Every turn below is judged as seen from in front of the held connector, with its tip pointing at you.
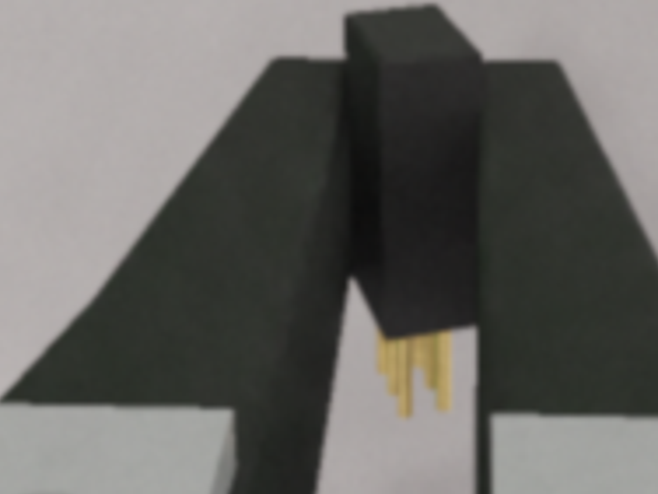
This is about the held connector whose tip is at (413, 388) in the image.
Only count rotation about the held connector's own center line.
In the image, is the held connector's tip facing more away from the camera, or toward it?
Away
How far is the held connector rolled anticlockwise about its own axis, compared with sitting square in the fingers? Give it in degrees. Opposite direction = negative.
-18.7
